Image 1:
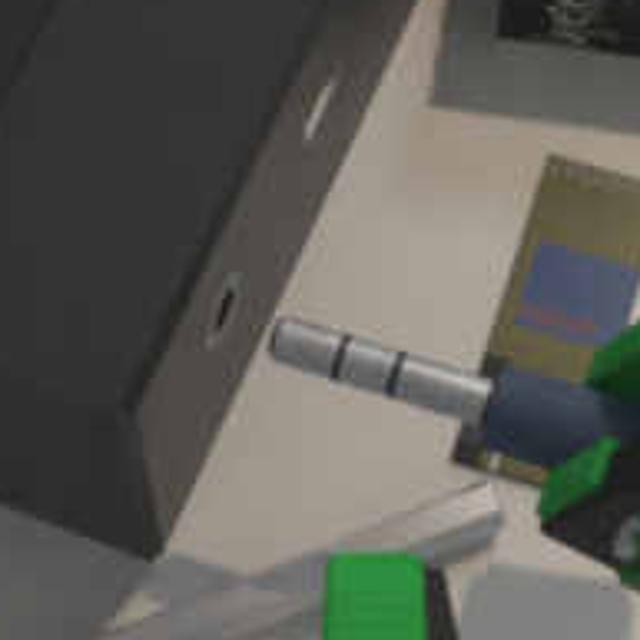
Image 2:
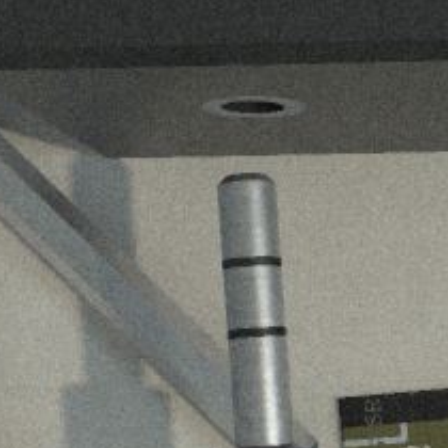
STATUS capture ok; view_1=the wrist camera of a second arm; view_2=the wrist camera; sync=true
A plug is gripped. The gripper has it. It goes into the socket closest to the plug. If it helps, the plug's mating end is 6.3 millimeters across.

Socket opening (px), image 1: x=223, y=311
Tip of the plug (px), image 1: x=273, y=336
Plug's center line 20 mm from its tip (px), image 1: x=419, y=382
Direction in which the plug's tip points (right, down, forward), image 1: [-0.95, -0.30, 0.12]
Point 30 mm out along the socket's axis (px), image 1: x=437, y=390

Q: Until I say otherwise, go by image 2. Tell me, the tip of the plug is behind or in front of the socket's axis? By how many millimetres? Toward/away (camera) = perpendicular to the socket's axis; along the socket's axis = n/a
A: 0 mm

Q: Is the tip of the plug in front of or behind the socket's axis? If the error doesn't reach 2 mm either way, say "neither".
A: neither
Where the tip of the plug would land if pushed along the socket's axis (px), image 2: x=244, y=107
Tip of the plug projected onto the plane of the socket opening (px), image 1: x=220, y=317

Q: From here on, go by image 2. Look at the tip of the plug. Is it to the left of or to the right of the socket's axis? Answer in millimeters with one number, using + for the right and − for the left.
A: -1

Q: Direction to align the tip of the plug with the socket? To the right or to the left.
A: Right
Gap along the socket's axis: 7 mm
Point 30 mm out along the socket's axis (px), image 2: x=258, y=385

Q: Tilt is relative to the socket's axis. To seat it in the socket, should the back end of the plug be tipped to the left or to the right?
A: left

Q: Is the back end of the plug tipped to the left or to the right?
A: right
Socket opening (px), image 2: x=253, y=107
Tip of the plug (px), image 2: x=245, y=176

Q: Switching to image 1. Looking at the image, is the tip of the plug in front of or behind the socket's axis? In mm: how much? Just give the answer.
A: 0 mm
